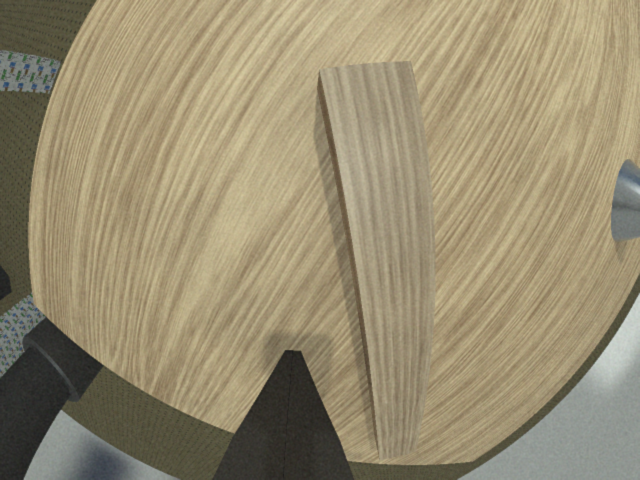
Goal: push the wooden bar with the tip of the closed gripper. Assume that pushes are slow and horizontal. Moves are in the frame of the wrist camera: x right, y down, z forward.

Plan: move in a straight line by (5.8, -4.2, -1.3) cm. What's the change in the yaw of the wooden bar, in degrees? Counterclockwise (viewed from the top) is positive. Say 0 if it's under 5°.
-16

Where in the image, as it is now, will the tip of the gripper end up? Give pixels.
(409, 286)

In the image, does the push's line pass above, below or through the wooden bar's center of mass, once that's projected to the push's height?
Above it
